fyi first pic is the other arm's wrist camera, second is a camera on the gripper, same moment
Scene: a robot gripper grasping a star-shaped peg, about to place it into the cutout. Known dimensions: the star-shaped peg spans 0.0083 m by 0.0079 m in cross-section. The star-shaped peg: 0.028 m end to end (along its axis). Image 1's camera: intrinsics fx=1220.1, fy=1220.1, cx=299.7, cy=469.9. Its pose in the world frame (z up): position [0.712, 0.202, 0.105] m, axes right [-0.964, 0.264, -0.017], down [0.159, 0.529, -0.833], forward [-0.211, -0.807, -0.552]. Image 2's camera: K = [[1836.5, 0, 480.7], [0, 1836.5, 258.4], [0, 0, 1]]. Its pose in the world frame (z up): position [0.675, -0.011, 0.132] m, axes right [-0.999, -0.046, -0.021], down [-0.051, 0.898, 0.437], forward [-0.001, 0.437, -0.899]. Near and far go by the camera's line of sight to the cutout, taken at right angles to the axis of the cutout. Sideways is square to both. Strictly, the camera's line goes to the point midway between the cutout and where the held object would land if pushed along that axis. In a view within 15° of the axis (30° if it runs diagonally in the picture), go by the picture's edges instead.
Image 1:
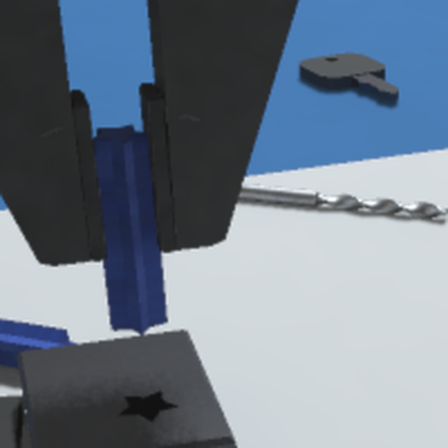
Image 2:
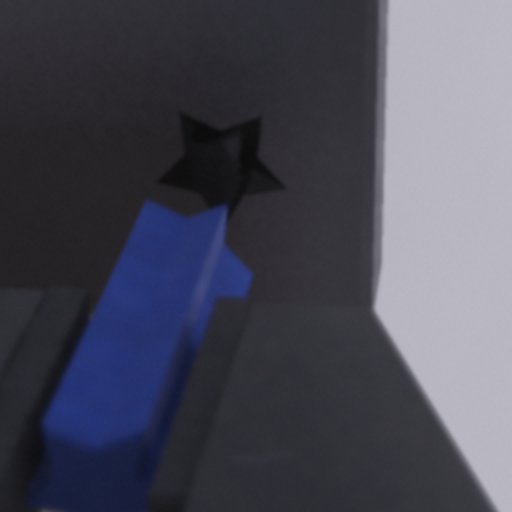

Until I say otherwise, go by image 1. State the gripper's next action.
It's lined up and straight, so push it straight in.
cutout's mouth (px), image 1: [147, 405]
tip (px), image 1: [138, 324]
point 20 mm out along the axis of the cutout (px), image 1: [134, 285]
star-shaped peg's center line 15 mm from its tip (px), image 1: [128, 226]
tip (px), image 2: [188, 249]
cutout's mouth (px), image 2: [221, 166]
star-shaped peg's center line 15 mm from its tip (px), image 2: [144, 362]
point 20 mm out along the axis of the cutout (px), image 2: [173, 293]
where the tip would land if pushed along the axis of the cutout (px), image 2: [220, 166]
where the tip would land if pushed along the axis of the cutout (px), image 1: [146, 406]
